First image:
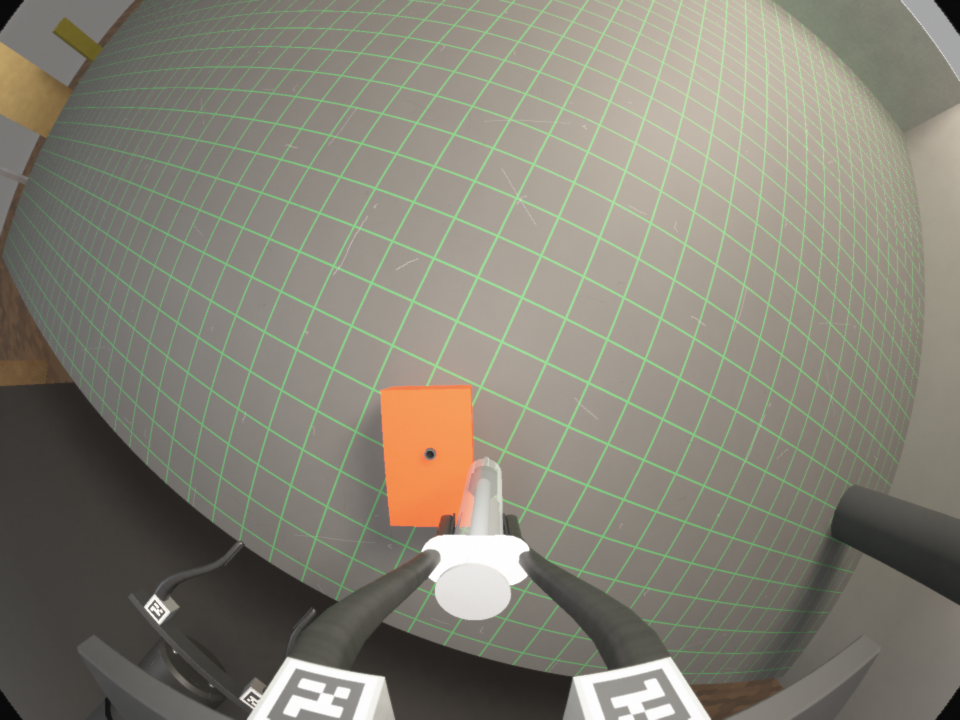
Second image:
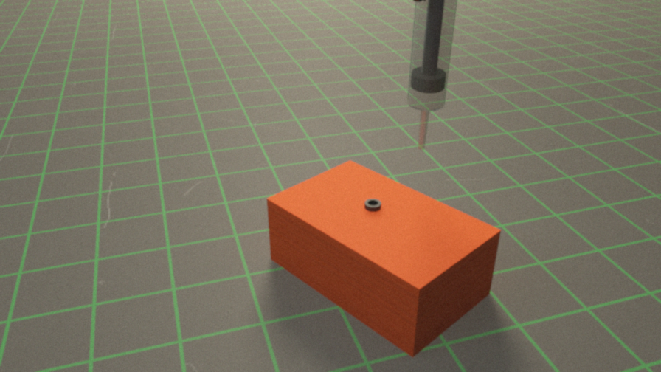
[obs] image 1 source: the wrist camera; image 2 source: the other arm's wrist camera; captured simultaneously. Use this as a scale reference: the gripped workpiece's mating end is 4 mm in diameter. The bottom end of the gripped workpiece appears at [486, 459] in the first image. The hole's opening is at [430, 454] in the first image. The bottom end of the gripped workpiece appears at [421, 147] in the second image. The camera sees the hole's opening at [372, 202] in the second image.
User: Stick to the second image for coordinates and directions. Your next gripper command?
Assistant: Tilt the gripped workpiece's rear end 4.2 degrees away from the camera, pivoting on its leading end. Shift the gripped workpiece 20.0 mm left and 26.3 mm towards the camera. Then guide it straight in.
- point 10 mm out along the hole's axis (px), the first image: [427, 458]
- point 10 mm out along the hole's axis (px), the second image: [373, 182]
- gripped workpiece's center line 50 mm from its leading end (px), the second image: [431, 43]
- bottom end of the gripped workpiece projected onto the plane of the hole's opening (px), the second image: [418, 176]
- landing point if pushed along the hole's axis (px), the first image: [485, 452]

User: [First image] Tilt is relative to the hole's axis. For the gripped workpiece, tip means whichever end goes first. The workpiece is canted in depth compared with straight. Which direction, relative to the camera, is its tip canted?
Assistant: Toward the camera

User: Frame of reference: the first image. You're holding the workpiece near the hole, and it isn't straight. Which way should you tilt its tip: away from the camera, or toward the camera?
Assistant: away
